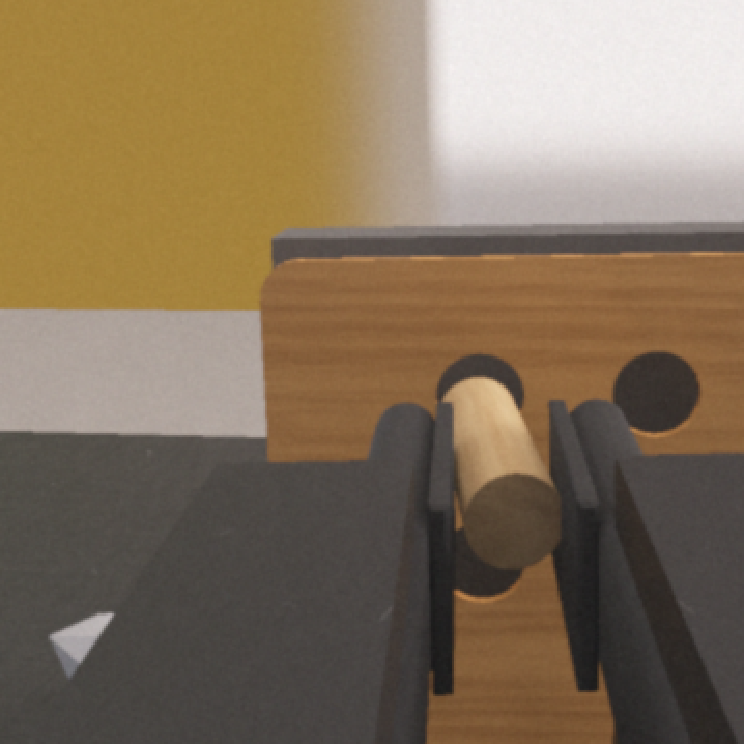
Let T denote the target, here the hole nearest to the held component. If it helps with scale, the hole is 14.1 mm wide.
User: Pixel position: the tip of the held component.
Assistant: (477, 415)
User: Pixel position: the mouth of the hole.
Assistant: (480, 396)
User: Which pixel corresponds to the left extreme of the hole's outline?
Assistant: (435, 396)
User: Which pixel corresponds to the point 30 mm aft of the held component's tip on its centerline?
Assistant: (503, 489)
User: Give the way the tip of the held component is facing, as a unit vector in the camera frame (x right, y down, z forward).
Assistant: [-0.11, -0.18, 0.98]
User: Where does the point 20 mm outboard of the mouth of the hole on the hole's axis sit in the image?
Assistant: (480, 436)
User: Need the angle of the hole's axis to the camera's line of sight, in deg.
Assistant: 16 deg
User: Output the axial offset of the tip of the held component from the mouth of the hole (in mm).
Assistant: 8.7 mm
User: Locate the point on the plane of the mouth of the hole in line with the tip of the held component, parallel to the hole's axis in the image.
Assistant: (477, 399)
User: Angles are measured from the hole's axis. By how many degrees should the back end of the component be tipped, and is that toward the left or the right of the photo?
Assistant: 6°, toward the left.
